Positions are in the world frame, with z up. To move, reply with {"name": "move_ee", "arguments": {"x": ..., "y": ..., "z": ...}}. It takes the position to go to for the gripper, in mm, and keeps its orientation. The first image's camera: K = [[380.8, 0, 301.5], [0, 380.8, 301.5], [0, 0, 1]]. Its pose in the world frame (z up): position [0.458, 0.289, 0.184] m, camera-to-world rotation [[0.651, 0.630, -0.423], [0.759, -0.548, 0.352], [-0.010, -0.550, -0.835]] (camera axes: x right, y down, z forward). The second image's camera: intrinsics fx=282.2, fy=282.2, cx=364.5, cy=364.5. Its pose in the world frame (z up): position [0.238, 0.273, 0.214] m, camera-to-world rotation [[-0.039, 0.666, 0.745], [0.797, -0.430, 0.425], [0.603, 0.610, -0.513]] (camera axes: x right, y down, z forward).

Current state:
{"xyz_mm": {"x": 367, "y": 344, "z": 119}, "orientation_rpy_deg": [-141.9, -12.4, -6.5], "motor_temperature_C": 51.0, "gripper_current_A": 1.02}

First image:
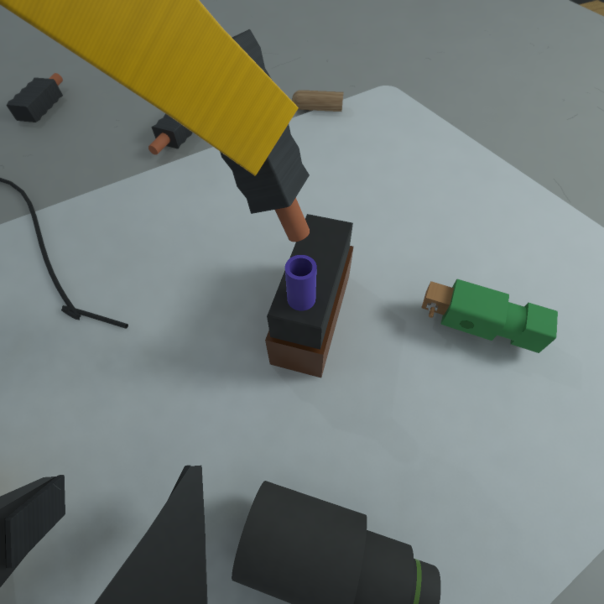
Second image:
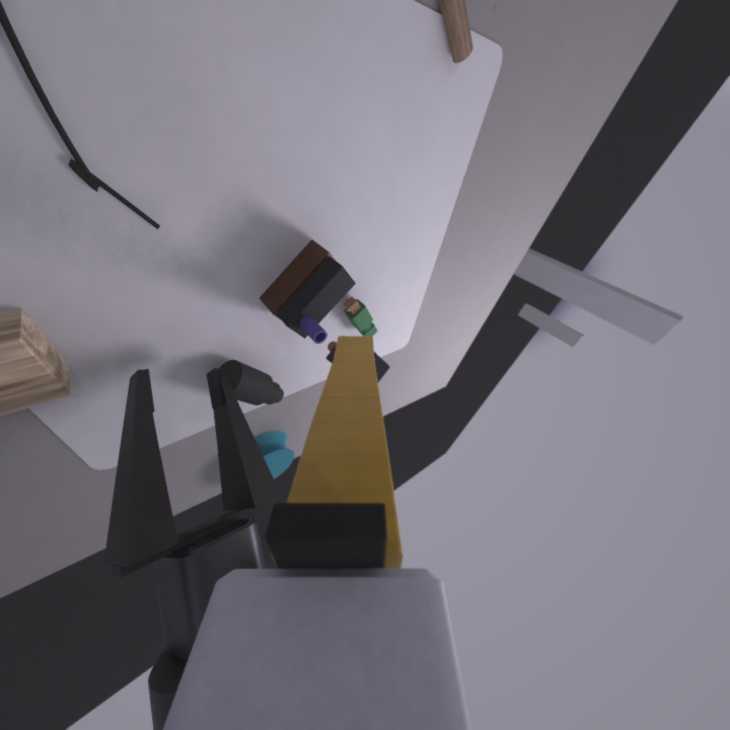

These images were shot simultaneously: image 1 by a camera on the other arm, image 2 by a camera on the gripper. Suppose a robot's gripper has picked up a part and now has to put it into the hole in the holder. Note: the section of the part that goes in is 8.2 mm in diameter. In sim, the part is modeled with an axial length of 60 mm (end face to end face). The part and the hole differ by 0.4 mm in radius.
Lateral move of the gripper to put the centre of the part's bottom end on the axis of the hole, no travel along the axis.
{"name": "move_ee", "arguments": {"x": 369, "y": 343, "z": 119}}
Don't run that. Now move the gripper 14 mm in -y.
{"name": "move_ee", "arguments": {"x": 367, "y": 330, "z": 119}}
